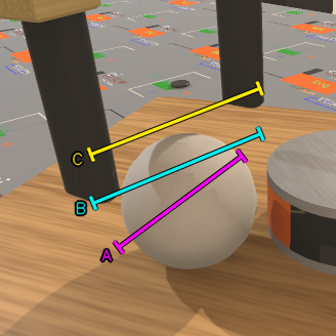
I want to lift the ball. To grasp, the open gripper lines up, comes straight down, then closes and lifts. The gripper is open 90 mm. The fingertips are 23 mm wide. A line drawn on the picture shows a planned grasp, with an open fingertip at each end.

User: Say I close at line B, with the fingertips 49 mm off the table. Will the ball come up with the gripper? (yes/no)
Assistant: no
